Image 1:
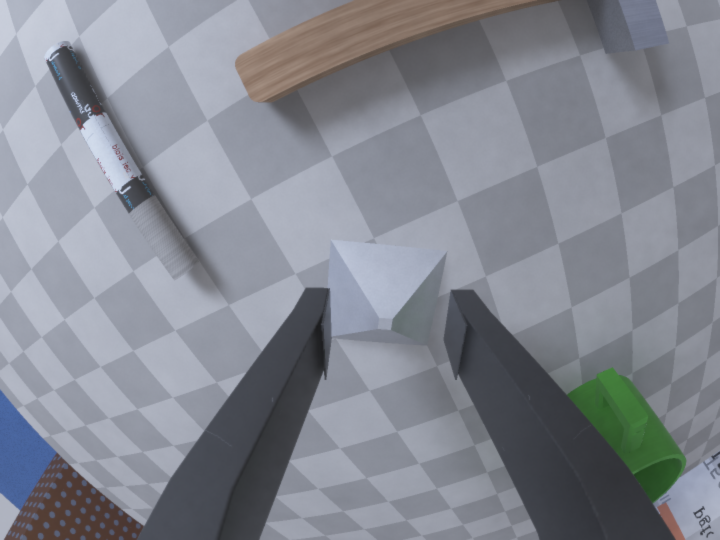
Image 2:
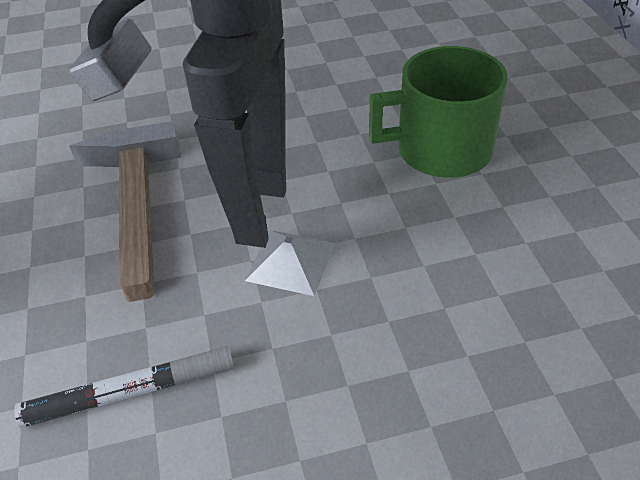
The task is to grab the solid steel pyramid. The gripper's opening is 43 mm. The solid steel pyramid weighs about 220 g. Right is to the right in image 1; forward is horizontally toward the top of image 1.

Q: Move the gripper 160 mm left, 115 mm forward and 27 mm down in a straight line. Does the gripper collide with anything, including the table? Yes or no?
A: No
